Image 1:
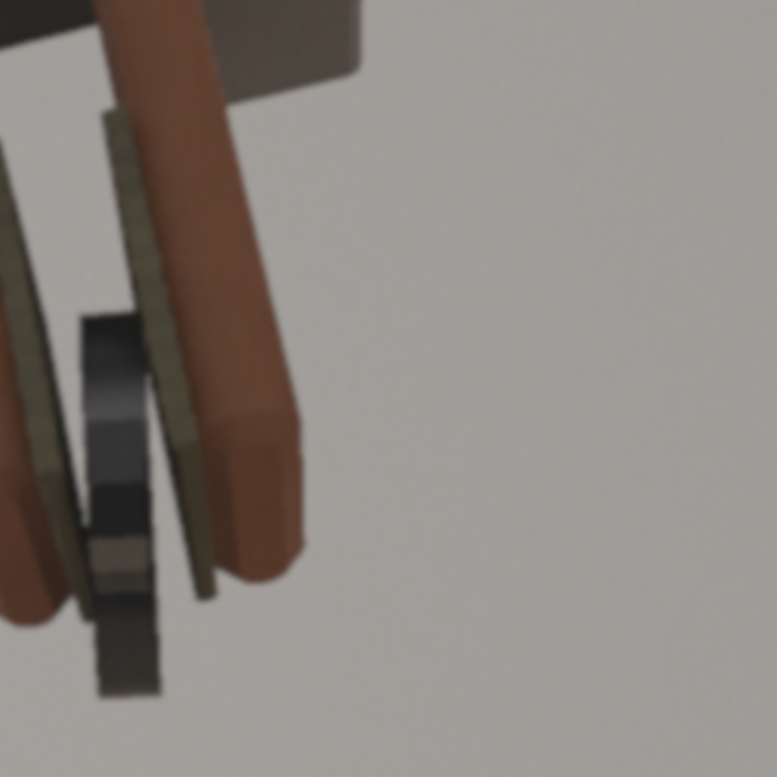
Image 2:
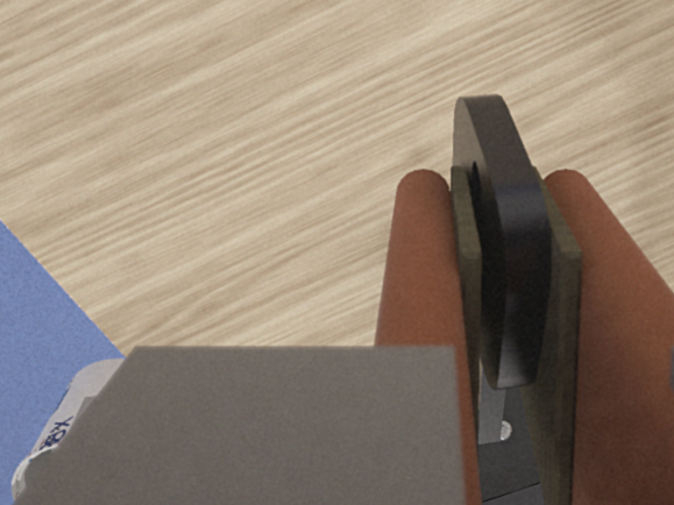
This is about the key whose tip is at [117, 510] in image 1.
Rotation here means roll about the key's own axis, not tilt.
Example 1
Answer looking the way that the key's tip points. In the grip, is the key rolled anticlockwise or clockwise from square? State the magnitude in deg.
anticlockwise, 8 deg
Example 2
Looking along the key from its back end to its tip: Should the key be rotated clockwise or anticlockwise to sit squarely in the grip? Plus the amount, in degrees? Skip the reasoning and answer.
clockwise, 8 deg
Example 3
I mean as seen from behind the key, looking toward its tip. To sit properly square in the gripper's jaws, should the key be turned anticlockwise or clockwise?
clockwise
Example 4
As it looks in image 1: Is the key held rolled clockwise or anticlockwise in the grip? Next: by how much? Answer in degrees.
clockwise, 8 deg
